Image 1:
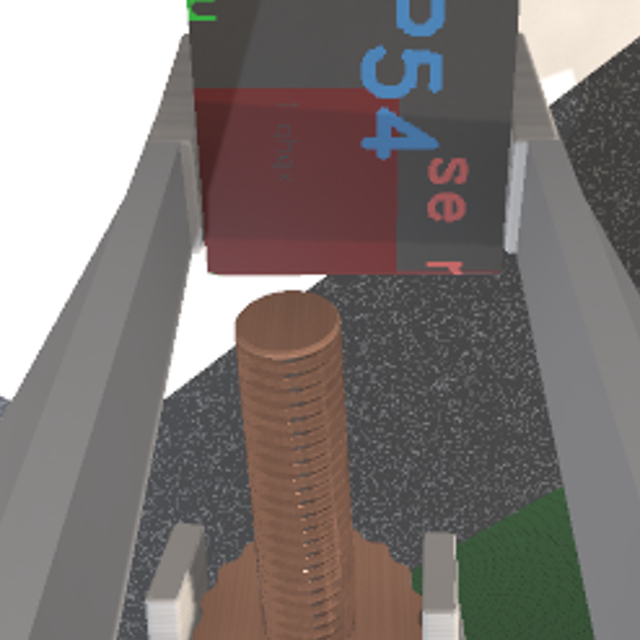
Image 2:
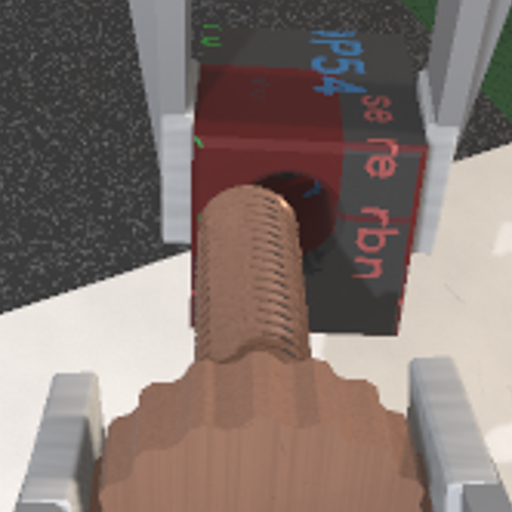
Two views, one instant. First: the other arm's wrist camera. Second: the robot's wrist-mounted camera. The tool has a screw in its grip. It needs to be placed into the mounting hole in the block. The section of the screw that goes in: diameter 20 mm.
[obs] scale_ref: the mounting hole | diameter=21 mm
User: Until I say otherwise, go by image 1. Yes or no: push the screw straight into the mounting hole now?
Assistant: No. Swing the screw's back end 3 deg further from the camera, pivoting on its tip. Move the screw 0.0090 m to the right and 0.0075 m further from the camera. Then push it straight in.
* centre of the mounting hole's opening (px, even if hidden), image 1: (334, 220)
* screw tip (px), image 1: (287, 319)
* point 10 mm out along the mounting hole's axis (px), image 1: (334, 265)
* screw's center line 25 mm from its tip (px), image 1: (295, 429)
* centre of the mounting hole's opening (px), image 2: (287, 220)
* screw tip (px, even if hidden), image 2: (247, 227)
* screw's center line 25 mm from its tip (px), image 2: (250, 297)
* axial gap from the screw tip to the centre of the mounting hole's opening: 0.0159 m
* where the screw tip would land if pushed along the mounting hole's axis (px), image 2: (248, 186)
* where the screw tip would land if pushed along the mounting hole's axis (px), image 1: (284, 245)
